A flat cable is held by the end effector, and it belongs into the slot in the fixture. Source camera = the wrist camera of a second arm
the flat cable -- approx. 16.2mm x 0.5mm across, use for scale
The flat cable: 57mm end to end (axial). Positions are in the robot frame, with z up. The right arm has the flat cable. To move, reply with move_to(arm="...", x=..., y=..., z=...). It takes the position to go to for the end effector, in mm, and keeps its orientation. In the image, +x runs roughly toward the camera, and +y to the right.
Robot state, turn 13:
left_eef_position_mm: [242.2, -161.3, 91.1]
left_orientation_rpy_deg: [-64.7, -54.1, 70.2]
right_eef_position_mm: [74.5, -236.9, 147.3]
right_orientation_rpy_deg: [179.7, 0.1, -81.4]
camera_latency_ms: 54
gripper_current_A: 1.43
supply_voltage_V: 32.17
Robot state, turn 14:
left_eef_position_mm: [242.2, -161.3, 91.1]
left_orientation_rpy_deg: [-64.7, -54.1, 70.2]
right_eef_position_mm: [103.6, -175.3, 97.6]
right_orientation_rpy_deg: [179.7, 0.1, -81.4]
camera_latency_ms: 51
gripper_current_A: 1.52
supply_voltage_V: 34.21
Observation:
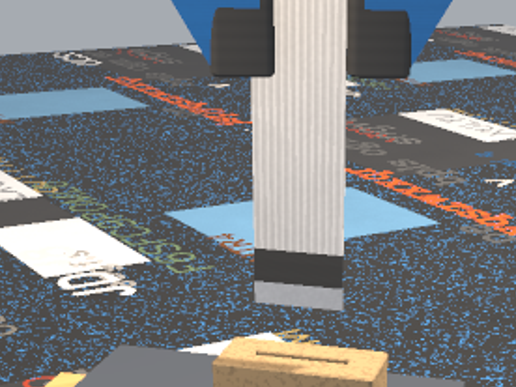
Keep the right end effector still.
move_to(arm="right", x=103.6, y=-175.3, z=97.6)

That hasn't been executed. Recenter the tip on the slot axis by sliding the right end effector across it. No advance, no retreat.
move_to(arm="right", x=103.7, y=-174.8, z=97.6)

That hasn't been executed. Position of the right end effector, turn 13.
[74.5, -236.9, 147.3]
